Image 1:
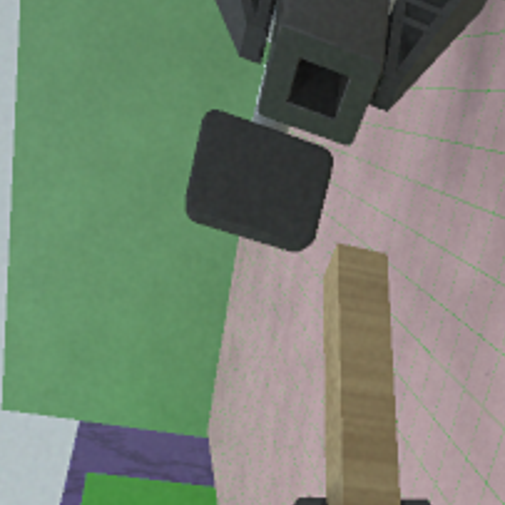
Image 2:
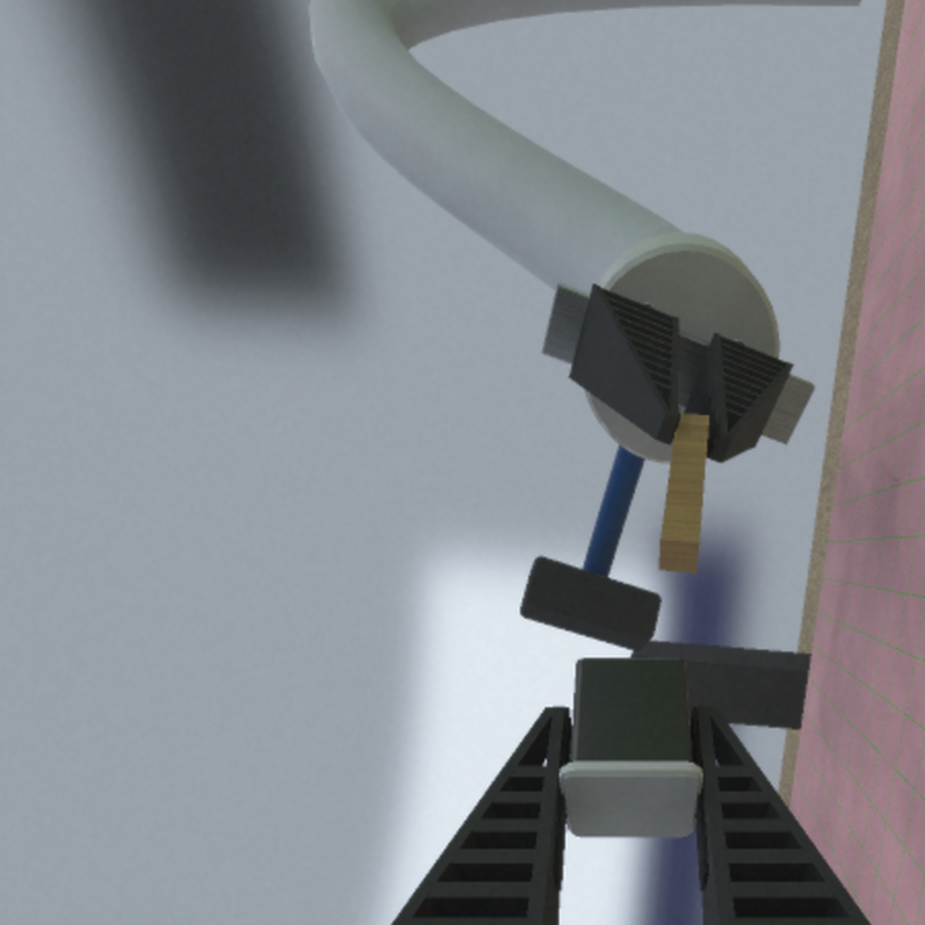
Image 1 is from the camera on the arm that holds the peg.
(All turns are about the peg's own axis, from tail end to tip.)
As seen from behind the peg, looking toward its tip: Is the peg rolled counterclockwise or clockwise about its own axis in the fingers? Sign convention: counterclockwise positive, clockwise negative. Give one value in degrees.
-18
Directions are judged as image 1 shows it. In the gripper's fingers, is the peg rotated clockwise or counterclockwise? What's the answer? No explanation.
clockwise
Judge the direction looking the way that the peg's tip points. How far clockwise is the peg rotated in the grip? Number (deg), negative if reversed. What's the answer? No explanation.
+18
